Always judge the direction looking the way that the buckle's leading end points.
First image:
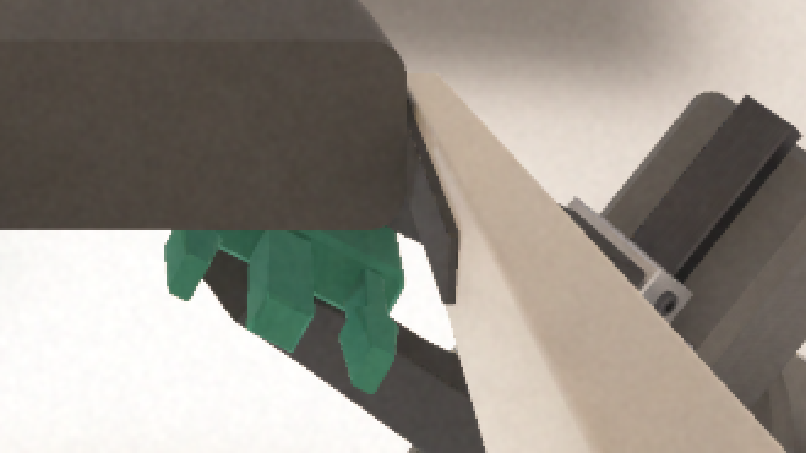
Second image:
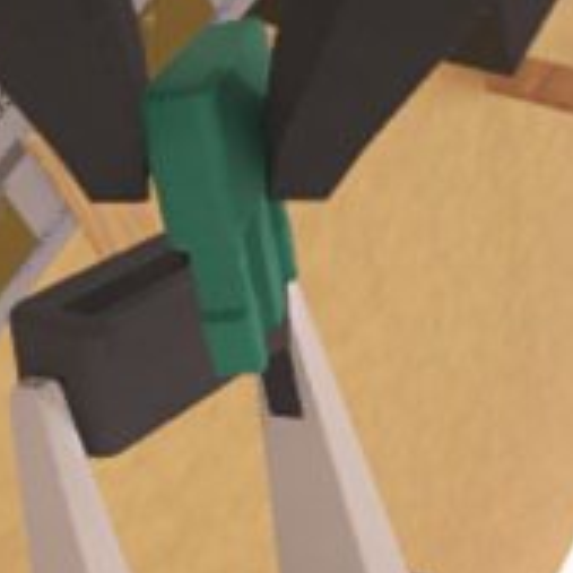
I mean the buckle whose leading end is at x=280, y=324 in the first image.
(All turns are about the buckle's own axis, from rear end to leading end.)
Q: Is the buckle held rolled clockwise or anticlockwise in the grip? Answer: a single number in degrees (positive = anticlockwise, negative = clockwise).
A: -13
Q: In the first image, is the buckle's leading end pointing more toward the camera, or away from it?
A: Toward
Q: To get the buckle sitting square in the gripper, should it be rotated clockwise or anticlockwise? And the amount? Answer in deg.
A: Anticlockwise, 13°
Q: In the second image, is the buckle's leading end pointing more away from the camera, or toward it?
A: Away
